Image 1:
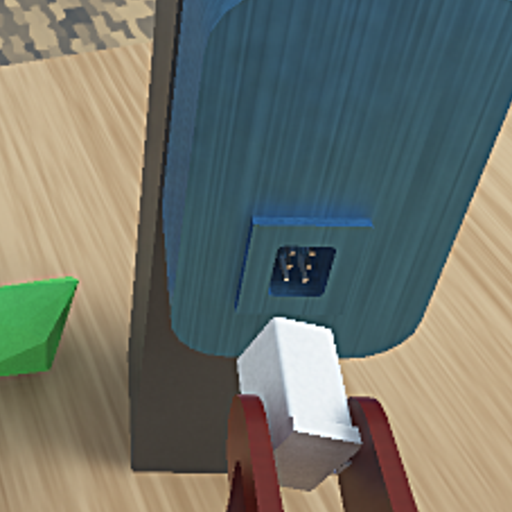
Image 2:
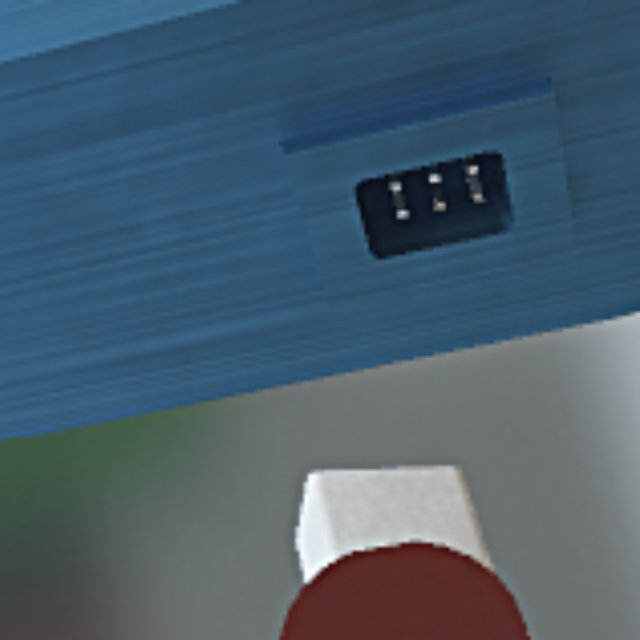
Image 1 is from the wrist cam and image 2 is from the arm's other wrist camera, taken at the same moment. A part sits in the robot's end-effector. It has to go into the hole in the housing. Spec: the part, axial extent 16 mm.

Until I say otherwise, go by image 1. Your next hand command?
Swing the part's back end 3° nearer to the camera, pivoting on its leading end. Twist it 18° anticlockwise, as seen from its back end. Move the part 4.6 mm to the right and 11.1 mm further from the camera. Then push it straight in.

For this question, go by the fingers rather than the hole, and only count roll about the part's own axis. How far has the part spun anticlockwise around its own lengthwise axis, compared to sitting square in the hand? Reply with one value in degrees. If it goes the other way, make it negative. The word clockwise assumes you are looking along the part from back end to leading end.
-18
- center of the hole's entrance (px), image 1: (301, 272)
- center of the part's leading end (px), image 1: (283, 344)
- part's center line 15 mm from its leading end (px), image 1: (301, 453)
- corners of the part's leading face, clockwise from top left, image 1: (273, 314), (333, 328), (291, 373), (234, 360)
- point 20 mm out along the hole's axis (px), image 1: (326, 381)
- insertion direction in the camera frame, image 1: [0.01, -0.65, 0.76]
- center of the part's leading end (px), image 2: (376, 503)
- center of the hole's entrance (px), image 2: (434, 206)
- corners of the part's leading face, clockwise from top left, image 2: (307, 468), (462, 463), (441, 537), (294, 543)
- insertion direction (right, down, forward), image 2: [0.01, -0.65, 0.76]
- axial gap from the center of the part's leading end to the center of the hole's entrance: 21.0 mm
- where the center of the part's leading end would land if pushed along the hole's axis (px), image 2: (336, 296)
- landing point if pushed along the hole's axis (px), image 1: (260, 229)

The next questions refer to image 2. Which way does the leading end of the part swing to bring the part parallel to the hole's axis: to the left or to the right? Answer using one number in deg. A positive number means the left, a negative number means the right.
-4

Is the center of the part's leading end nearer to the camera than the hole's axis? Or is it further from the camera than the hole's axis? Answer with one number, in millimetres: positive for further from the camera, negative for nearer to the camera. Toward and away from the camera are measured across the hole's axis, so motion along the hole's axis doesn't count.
7.7

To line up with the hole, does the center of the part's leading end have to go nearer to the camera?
yes
